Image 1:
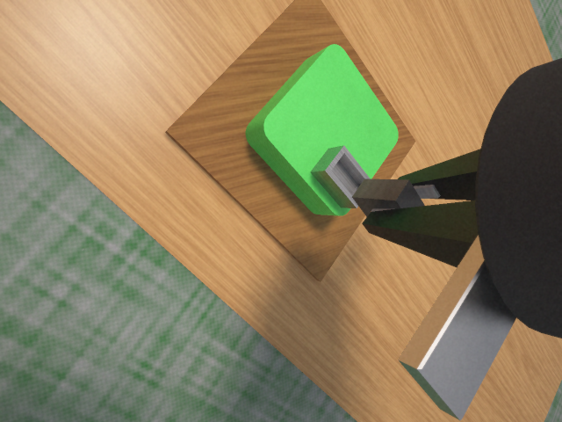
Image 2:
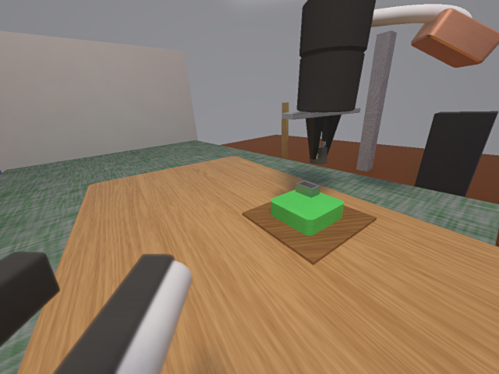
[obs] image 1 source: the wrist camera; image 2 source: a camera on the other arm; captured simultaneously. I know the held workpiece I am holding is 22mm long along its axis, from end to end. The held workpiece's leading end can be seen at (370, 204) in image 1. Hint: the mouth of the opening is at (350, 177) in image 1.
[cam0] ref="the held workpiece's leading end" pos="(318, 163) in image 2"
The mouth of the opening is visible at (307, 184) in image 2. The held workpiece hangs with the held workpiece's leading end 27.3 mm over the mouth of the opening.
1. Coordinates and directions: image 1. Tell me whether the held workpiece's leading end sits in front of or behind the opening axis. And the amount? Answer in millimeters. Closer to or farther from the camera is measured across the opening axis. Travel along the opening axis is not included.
13.4 mm in front
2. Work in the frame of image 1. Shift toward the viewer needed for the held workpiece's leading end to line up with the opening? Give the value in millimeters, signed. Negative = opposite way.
-13.4
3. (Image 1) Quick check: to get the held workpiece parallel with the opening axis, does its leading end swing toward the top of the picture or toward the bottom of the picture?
down
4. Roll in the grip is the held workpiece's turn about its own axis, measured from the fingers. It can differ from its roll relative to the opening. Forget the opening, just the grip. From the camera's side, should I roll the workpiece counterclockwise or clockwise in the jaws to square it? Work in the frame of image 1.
clockwise
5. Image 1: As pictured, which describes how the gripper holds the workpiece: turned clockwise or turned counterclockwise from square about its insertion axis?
It's held turned counterclockwise from square.
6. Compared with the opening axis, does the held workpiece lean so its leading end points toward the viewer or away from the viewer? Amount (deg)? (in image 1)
3.7° toward
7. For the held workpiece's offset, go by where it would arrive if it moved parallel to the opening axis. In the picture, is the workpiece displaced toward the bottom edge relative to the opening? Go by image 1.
Yes
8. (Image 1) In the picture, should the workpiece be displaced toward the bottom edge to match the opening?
No
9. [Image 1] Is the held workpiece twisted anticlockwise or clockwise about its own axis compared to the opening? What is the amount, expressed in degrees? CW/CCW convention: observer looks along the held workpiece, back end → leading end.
0.2° anticlockwise
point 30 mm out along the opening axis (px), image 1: (396, 173)
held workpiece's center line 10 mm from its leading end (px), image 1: (388, 206)
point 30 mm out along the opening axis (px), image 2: (308, 163)
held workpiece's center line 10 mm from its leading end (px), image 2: (318, 156)
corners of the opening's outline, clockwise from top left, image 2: (298, 183), (304, 181), (317, 185), (311, 188)
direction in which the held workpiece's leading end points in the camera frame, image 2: [0.11, 0.95, 0.31]
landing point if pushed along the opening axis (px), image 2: (316, 181)
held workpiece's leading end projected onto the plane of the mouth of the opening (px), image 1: (330, 203)
